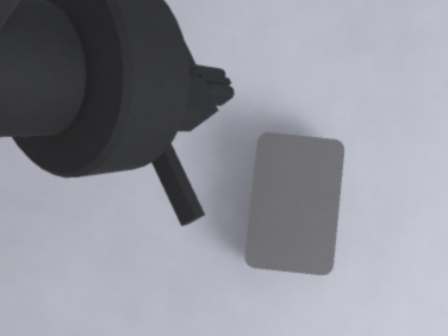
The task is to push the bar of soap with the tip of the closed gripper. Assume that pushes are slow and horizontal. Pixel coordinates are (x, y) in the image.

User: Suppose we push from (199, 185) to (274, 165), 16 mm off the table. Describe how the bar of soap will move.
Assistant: It slides, and turns clockwise by about 20° (seen from above).
